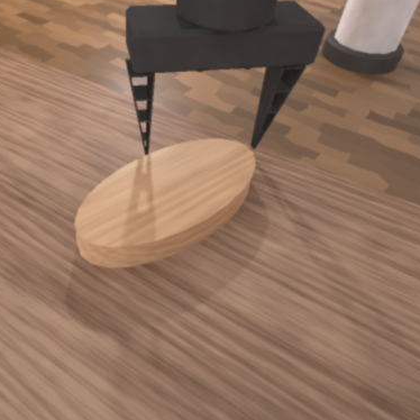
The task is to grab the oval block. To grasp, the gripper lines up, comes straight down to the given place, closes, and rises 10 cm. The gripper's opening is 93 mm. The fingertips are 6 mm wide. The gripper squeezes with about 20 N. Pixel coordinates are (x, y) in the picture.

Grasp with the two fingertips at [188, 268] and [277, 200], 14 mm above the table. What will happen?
The fingers miss it, and close on air.
